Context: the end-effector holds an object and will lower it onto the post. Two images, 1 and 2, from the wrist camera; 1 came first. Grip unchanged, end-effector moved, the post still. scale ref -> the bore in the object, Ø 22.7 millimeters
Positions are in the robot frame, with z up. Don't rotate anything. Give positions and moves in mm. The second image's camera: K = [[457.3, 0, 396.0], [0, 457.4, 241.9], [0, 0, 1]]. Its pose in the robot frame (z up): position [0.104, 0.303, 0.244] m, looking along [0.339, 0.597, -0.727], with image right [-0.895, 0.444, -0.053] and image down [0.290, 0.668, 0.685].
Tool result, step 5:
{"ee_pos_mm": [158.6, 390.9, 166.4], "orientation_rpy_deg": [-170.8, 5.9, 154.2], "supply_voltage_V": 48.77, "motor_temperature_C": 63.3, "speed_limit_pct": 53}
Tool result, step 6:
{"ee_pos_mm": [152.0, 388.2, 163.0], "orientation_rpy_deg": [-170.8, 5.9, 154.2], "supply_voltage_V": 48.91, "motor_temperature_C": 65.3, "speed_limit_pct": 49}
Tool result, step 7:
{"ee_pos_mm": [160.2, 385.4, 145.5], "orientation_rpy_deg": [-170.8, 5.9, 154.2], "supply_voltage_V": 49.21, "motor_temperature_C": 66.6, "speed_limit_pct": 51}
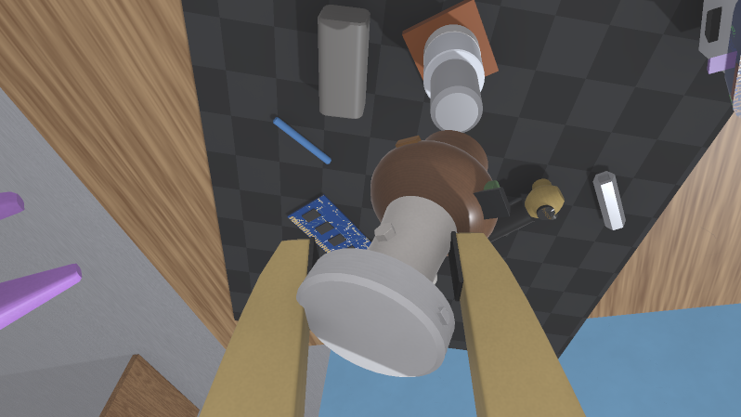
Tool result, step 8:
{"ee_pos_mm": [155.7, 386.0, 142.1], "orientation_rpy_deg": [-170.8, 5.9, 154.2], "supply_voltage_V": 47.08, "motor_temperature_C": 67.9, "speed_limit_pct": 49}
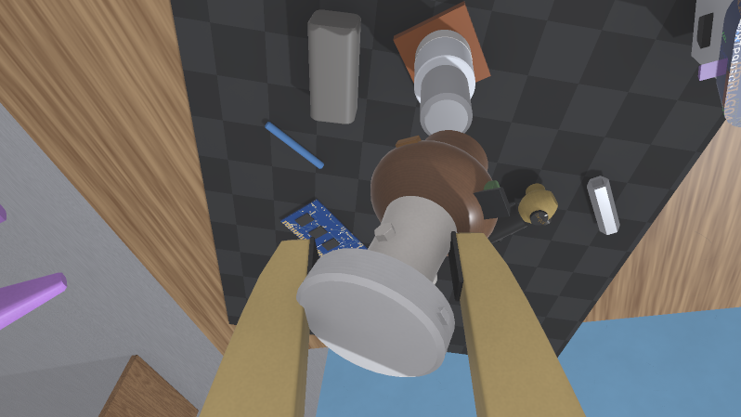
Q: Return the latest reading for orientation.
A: [-170.8, 5.9, 154.2]
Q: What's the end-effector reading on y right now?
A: 386.0 mm
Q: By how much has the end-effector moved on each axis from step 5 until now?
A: [-2.9, -4.9, -24.3]
